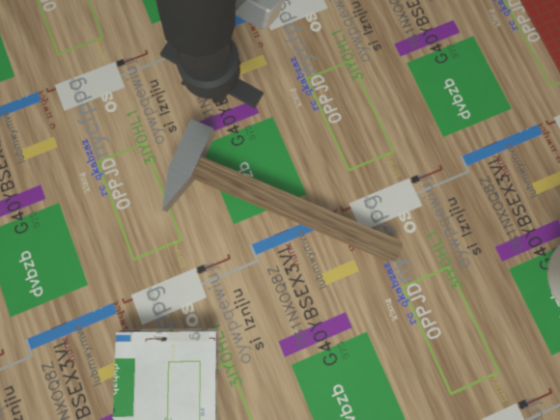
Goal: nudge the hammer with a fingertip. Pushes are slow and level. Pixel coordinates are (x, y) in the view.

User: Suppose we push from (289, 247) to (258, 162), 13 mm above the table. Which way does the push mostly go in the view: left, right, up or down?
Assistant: up

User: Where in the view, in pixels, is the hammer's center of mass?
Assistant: (202, 166)

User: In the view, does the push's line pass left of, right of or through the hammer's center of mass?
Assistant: Right of it

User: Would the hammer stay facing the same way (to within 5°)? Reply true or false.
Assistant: false
